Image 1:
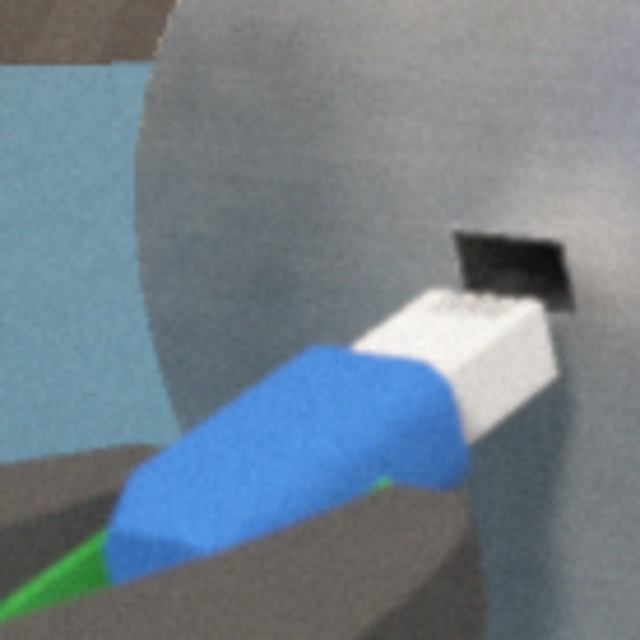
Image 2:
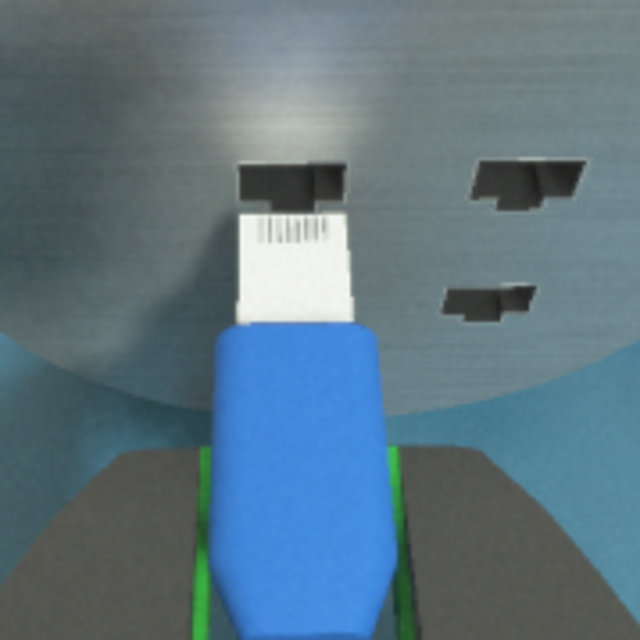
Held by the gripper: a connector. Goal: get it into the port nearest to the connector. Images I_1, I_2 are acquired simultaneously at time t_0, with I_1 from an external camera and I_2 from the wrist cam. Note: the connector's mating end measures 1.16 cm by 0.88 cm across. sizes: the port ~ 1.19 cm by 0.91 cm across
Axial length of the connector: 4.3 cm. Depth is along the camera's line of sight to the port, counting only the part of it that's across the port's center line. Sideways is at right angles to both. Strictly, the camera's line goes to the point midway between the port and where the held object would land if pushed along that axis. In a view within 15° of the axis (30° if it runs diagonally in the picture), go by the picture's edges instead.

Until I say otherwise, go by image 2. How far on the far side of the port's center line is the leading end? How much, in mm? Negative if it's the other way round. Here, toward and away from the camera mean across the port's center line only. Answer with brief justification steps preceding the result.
Image 2: leading end at (292, 230), port at (292, 183)
Image 1: leading end at (495, 331), port at (514, 271)
Let g be the gap along the axis, d the offset away from image 2's camera, and s the offset to the right in image 2
s ≈ -0.1 mm
In image 2 it looks 5.4 mm out along the axis: 0.78 g + 0.62 d = 5.4
In image 1 it looks 3.1 mm across the axis (down is positive): 0.85 d + 0.52 s = 3.1
Solving: g = 4.0 mm, d = 3.7 mm
Answer: +3.7

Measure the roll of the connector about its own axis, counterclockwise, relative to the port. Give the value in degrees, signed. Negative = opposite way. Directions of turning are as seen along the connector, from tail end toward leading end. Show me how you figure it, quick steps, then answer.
Across its leading end, its midline runs from (241, 231) to (343, 229)
Matched to the port, that would run from (241, 231) to (343, 229)
So it's rolled about 0°
Answer: 0

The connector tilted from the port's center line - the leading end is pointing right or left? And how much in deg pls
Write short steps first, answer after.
Leading end at (292, 230)
30 mm back along its center line: (300, 492)
If it were straight, that would be at (298, 493)
The difference has a component of 1.5 px right
At about 10.78 px/mm, that's 1.5 / 10.78 = 0.1 mm
Its tail end leans asin(0.1 / 30) = 0° that way
Answer: 0 degrees
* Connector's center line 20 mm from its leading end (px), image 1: (349, 440)
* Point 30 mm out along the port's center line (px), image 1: (292, 435)
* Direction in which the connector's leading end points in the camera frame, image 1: [0.51, -0.39, 0.76]
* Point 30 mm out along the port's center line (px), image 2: (298, 436)
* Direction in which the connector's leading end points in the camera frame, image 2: [-0.02, -0.77, 0.64]
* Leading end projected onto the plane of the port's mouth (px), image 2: (291, 202)
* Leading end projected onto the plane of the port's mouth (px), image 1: (522, 311)
